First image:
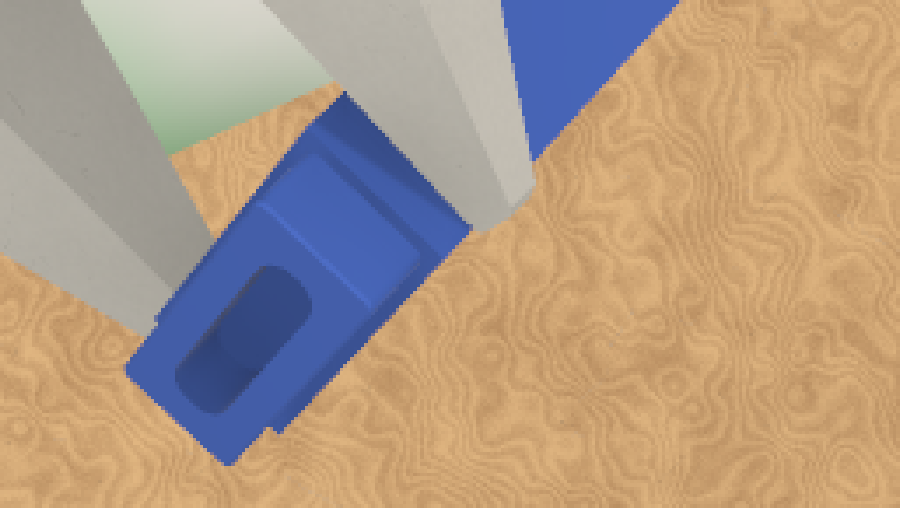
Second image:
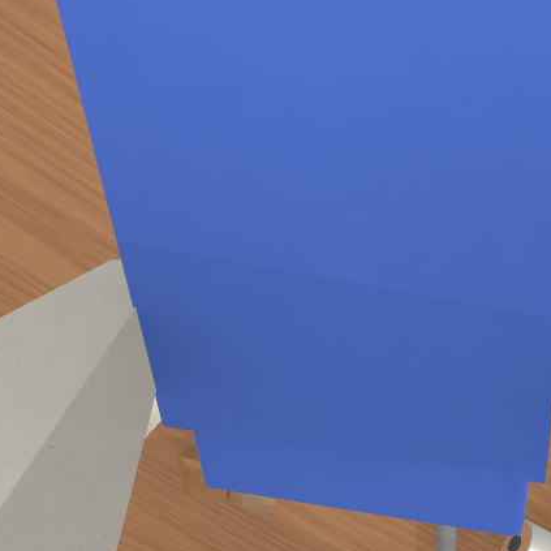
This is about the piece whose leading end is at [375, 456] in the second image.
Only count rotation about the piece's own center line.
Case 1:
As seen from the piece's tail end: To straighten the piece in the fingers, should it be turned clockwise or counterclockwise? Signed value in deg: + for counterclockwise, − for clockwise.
12.4
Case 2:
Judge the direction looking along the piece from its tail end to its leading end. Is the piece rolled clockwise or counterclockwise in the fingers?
clockwise
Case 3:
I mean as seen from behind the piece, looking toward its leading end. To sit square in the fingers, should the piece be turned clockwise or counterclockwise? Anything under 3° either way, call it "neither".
counterclockwise
